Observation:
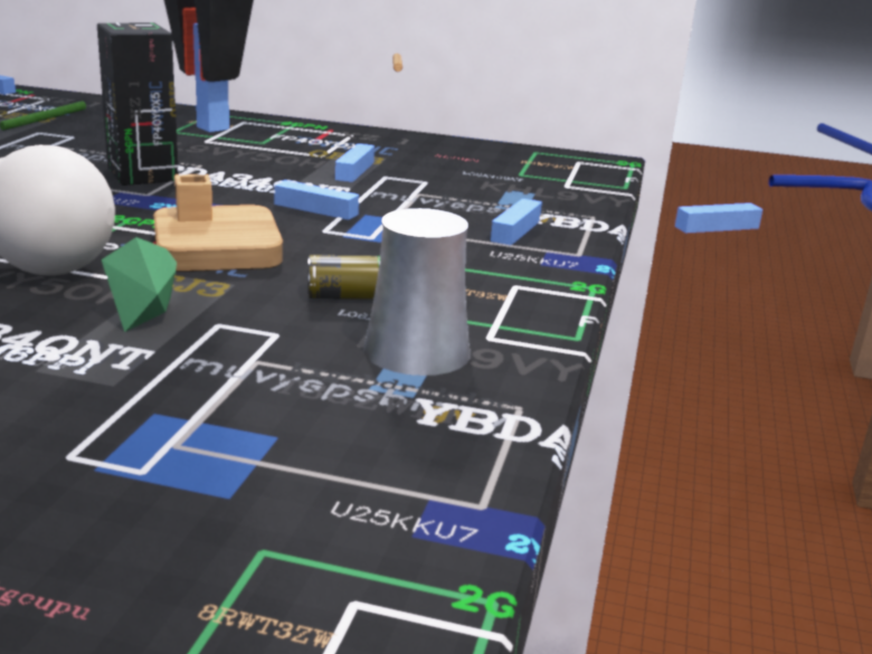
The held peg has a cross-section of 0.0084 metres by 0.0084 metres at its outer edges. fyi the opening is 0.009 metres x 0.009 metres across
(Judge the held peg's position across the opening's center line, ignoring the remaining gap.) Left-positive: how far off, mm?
-8.0 mm
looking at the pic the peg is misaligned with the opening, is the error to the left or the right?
to the right
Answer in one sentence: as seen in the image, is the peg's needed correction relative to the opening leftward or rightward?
Its needed correction is leftward.
